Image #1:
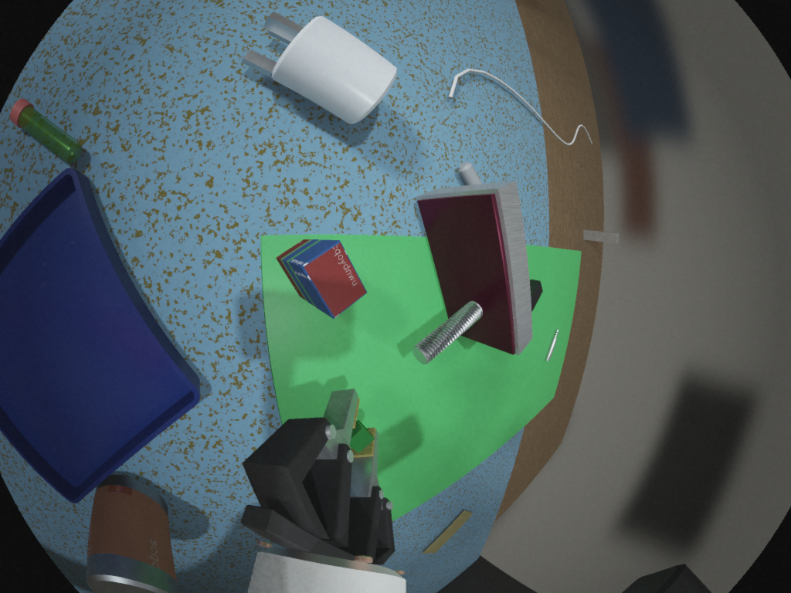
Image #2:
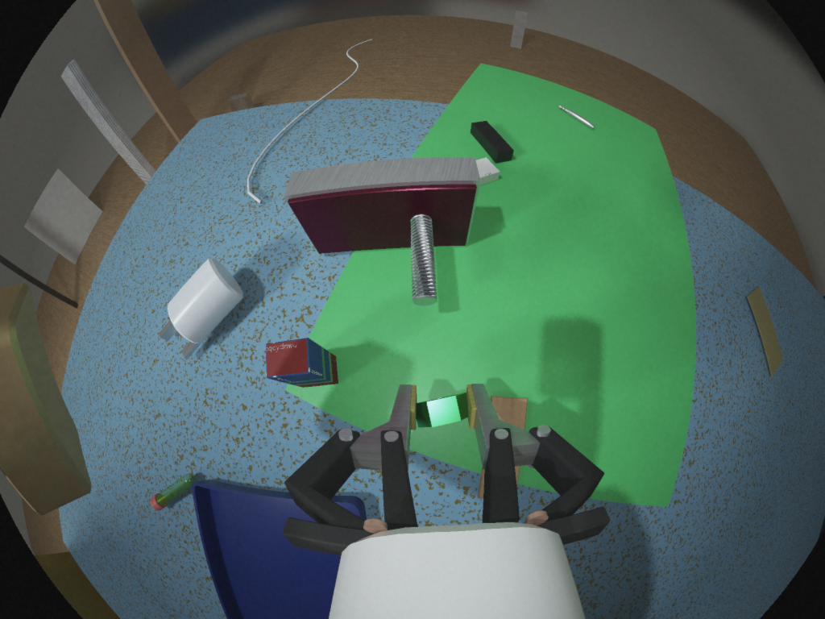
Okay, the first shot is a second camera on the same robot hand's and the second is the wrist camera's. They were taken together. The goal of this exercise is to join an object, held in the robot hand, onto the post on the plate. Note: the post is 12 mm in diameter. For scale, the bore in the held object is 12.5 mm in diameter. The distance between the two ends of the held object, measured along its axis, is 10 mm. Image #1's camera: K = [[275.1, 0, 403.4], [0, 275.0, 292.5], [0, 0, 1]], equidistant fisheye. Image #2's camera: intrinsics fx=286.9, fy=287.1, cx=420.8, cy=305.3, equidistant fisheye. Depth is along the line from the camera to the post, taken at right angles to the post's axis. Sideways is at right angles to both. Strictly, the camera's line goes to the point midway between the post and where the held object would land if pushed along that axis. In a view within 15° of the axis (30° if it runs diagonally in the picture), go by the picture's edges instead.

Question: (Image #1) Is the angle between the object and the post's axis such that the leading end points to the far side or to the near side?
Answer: near side
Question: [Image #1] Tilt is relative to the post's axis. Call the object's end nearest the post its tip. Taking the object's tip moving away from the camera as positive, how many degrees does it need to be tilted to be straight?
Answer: 9°
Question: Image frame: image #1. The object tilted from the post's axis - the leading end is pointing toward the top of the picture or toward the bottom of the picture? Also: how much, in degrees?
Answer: up, 5 deg
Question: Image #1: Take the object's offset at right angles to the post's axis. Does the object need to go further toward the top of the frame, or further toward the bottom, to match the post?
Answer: Further toward the top
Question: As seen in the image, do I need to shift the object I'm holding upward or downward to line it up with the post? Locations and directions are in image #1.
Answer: upward
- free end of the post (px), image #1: (419, 356)
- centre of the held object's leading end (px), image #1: (358, 421)
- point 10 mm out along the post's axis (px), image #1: (405, 367)
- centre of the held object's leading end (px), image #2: (439, 398)
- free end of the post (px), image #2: (424, 301)
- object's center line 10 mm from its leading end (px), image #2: (444, 421)
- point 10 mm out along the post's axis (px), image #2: (425, 322)
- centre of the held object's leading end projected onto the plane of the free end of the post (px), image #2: (434, 296)
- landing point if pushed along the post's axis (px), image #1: (428, 366)
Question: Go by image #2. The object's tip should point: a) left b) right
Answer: b
